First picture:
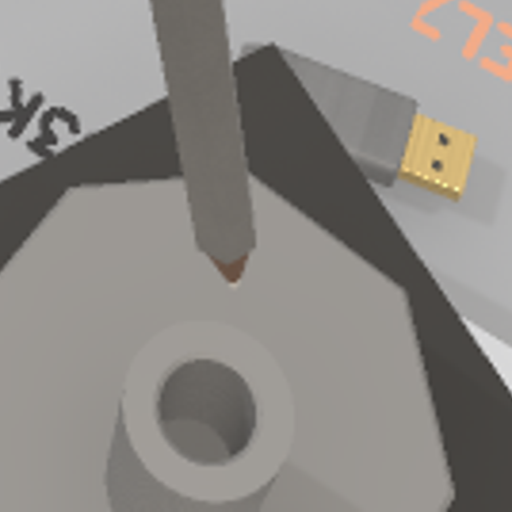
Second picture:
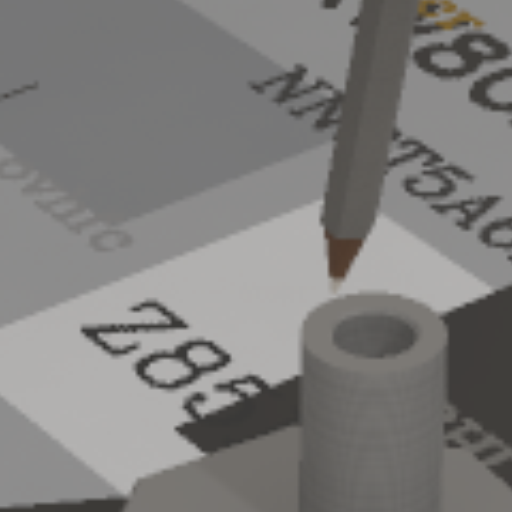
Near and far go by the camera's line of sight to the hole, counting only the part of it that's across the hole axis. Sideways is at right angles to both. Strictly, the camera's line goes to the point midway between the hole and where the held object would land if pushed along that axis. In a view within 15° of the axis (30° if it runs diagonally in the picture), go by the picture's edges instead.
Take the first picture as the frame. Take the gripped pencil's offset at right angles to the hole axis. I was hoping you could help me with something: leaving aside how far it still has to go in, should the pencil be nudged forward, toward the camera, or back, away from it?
forward
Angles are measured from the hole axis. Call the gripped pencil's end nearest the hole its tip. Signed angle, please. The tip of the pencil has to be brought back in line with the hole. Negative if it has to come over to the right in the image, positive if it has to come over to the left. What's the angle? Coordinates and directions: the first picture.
13°
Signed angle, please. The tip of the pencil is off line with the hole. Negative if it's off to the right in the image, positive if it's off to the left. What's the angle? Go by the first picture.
-13°
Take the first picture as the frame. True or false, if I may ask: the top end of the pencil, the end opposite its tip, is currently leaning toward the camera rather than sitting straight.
False
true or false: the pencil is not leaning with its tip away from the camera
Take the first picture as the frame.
true
